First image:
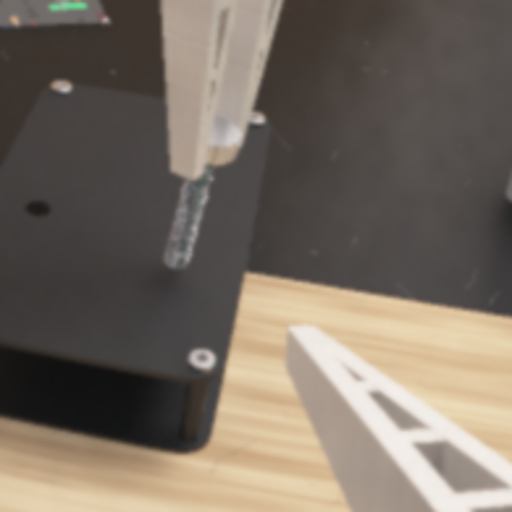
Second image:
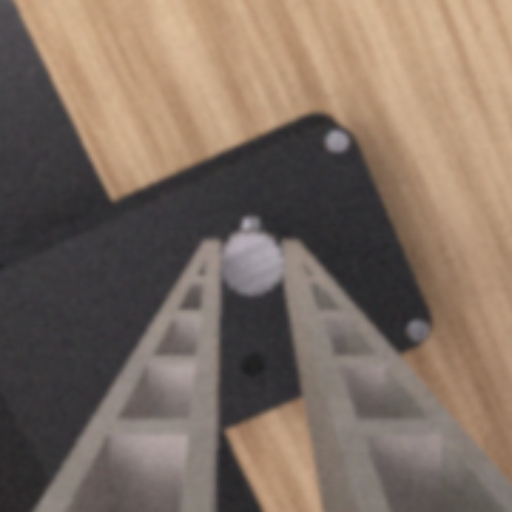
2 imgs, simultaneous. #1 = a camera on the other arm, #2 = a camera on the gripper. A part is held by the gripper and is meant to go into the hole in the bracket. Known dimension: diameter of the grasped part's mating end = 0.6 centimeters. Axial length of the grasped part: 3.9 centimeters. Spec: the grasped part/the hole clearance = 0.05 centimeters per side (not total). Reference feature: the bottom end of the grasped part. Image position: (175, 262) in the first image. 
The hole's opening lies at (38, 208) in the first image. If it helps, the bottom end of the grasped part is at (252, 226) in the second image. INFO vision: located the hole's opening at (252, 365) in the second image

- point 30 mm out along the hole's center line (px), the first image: (42, 112)
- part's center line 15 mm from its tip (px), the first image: (188, 214)
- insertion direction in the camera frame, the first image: [-0.03, 0.86, 0.52]
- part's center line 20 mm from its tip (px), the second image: (251, 243)
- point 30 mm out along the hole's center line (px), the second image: (260, 424)
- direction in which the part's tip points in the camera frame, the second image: [0.04, -0.05, 1.00]
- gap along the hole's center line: 4 mm
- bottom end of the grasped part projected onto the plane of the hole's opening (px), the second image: (251, 222)
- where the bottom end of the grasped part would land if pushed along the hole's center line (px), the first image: (173, 273)
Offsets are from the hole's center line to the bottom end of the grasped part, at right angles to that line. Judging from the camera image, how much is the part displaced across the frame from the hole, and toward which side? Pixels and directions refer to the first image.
36 mm toward the right
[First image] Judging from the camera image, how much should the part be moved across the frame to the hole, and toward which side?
36 mm toward the left
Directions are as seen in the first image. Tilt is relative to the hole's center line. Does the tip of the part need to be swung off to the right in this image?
Yes.
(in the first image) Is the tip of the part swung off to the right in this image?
No.
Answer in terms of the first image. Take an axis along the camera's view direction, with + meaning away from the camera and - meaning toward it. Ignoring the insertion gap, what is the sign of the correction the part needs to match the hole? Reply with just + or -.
+
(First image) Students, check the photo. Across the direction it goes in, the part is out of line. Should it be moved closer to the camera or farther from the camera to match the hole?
Farther
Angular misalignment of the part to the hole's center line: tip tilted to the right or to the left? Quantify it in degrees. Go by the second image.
3° right
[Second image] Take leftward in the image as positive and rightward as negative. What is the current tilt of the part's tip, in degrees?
-3°
